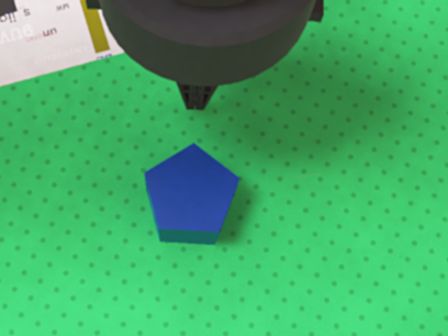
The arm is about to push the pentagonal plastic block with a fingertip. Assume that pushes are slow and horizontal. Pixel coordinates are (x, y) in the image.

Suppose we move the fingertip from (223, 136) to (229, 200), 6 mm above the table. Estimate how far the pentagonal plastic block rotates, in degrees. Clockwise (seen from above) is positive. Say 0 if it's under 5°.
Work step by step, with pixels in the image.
In the image, it goes mostly down.
The center of mass is at (190, 198). Projected to the push's height, it's at (189, 203).
The push's line passes right of the center of mass.
Pushing down, right of the center of mass, turns it clockwise.
Answer: 29
